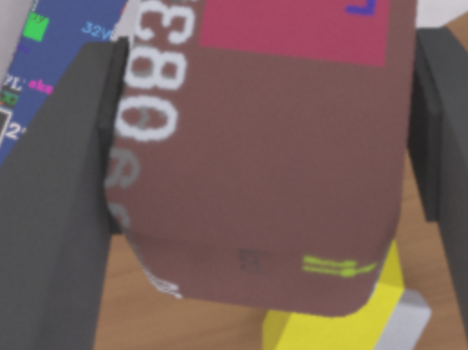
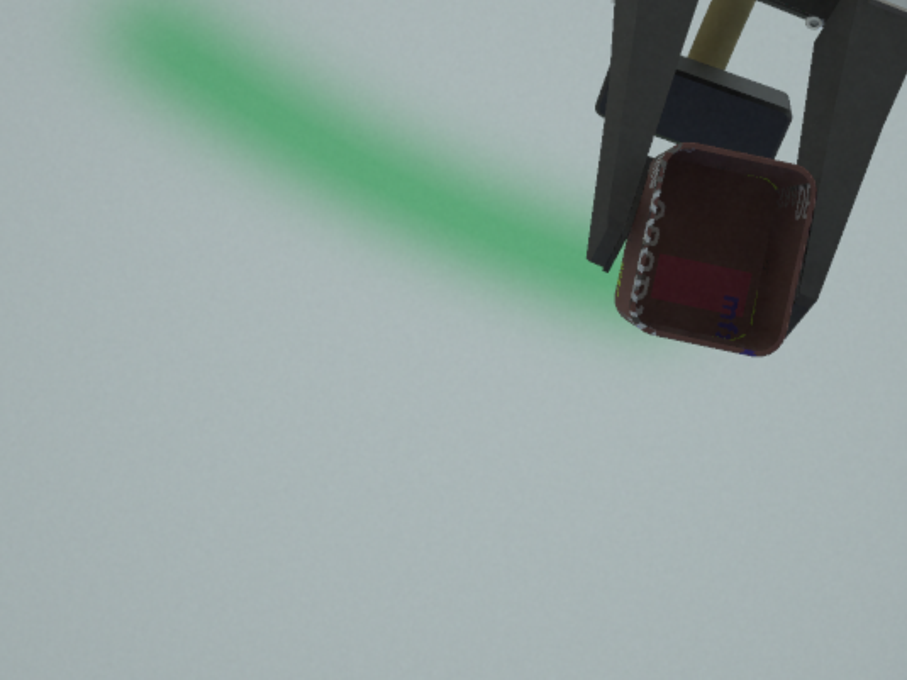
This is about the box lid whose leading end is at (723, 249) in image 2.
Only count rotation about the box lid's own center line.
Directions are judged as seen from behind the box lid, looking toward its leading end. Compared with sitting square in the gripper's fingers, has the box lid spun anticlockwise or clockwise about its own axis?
Clockwise

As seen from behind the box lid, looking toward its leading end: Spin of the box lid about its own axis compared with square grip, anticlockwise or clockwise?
Clockwise

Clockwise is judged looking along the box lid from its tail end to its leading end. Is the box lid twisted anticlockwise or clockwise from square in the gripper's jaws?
Clockwise

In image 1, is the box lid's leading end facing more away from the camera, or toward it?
Away
